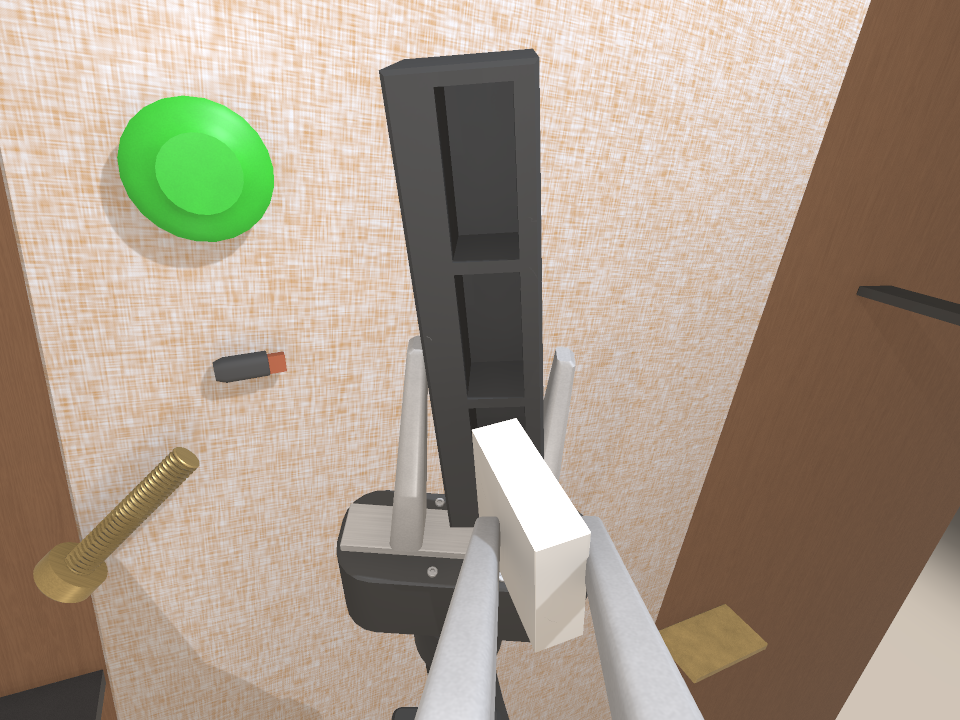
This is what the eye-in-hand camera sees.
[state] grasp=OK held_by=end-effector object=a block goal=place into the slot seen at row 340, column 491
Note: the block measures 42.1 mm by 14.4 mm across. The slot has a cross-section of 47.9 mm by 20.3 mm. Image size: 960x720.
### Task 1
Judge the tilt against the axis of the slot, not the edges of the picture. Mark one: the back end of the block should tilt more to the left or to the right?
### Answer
left
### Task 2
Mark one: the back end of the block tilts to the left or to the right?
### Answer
right
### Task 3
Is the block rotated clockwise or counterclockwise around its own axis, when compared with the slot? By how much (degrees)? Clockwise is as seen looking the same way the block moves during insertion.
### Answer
1 degree clockwise
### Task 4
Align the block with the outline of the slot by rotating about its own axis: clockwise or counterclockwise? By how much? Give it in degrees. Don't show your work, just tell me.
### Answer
1 degree counterclockwise
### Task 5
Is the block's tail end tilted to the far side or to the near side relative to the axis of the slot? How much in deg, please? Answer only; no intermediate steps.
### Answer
2 degrees to the near side
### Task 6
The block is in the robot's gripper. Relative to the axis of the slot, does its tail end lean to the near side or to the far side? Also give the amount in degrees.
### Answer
2 degrees to the near side
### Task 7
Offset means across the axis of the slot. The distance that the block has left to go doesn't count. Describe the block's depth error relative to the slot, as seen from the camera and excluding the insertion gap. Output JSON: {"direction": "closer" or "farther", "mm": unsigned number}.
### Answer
{"direction": "farther", "mm": 34}
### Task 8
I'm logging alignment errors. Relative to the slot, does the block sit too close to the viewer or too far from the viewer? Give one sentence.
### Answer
It sits too far from the viewer.
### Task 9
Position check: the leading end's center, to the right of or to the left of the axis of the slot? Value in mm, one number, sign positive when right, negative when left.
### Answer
3
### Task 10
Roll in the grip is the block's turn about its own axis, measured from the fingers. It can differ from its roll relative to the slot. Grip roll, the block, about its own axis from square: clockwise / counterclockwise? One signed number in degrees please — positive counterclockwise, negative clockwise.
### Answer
0
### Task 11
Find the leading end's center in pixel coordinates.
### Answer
(496, 474)
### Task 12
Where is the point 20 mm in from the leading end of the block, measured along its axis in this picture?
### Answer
(520, 519)
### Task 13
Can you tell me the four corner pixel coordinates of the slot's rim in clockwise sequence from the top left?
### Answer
(453, 275), (520, 271), (524, 397), (467, 399)
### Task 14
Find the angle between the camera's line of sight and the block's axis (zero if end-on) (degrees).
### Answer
47
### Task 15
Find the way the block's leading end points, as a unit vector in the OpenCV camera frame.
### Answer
[-0.32, -0.49, 0.81]
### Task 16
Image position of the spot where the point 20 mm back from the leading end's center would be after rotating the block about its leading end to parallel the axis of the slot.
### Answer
(495, 523)
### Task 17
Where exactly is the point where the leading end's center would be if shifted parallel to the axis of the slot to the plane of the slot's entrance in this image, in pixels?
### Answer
(497, 421)
